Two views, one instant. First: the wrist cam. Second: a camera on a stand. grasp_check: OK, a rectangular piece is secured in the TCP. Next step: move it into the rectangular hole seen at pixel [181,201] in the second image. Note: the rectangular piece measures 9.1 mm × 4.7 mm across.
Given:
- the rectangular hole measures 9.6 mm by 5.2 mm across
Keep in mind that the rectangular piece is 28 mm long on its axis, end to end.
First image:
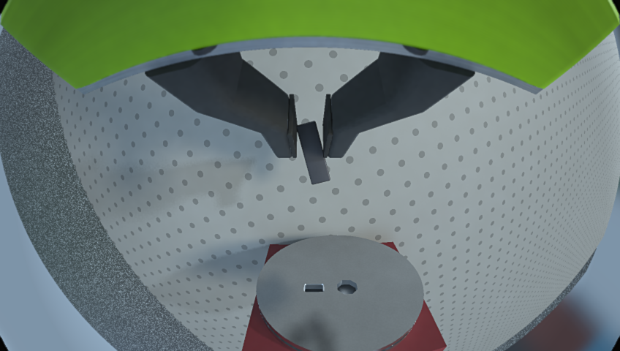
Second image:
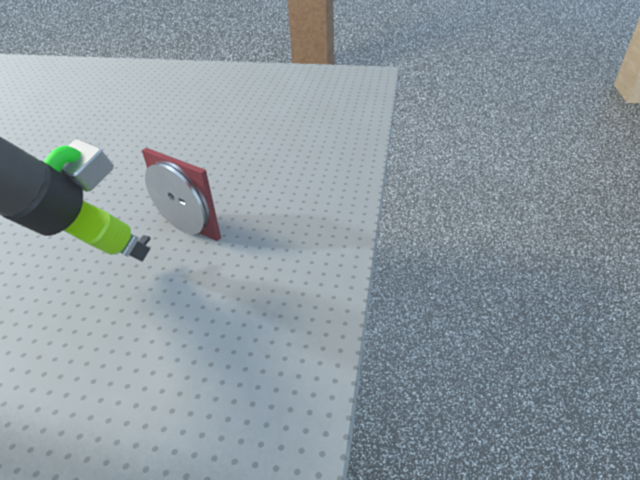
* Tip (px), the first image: (321, 181)
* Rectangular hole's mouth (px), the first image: (314, 287)
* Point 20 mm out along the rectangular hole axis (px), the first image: (314, 259)
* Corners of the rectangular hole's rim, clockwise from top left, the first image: (304, 284), (323, 284), (323, 291), (304, 291)
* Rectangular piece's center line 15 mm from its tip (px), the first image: (313, 151)
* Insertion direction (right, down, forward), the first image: [0.00, 0.95, 0.30]
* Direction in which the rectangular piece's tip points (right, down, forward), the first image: [0.26, 0.94, 0.23]
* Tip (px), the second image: (147, 236)
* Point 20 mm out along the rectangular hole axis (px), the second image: (168, 210)
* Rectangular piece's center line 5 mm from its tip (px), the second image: (144, 239)
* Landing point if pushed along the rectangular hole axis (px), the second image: (183, 211)
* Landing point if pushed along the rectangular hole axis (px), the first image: (319, 267)
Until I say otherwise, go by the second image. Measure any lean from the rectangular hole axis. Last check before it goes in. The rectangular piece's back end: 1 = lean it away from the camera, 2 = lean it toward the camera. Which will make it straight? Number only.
1
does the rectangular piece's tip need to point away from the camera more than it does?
no
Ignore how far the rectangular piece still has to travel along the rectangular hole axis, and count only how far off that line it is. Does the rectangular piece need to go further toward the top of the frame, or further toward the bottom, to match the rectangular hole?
Further toward the top
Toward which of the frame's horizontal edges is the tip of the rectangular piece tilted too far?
Toward the top edge
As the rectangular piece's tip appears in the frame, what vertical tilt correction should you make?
Tip tilted down
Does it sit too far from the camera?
Yes.
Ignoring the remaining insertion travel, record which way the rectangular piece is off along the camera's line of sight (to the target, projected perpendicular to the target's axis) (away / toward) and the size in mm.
Away, 12.9 mm
